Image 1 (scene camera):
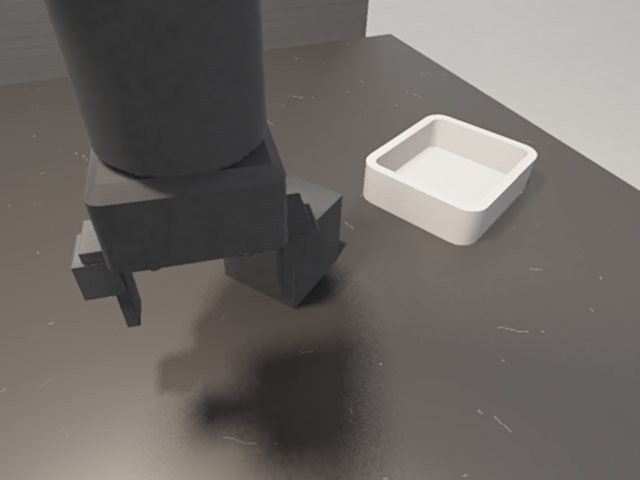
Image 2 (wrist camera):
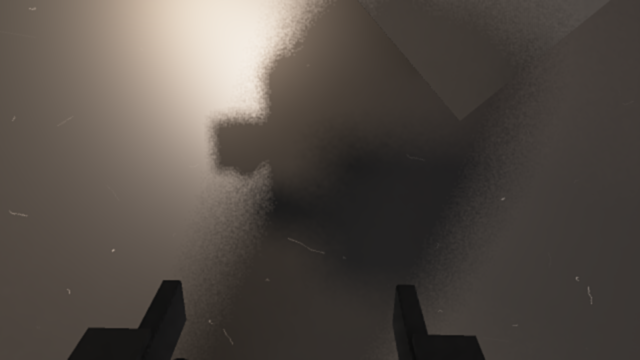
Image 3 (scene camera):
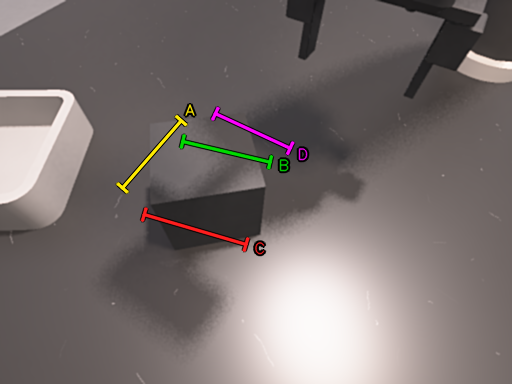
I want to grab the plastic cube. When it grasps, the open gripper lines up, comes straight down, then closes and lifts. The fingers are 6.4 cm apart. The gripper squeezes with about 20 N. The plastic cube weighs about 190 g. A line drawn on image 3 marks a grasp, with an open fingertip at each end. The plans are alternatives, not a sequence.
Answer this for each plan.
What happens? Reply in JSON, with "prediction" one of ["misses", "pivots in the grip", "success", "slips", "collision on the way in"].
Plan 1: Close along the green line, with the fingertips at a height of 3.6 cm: {"prediction": "collision on the way in"}
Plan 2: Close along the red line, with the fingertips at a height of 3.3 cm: {"prediction": "slips"}
